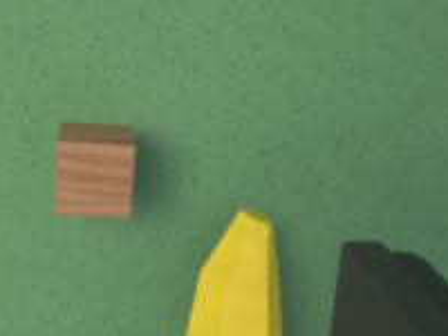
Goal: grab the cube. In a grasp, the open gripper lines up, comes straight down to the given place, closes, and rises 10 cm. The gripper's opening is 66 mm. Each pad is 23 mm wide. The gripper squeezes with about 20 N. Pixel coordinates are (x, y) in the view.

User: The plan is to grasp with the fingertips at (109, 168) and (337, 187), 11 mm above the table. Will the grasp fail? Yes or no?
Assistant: Yes
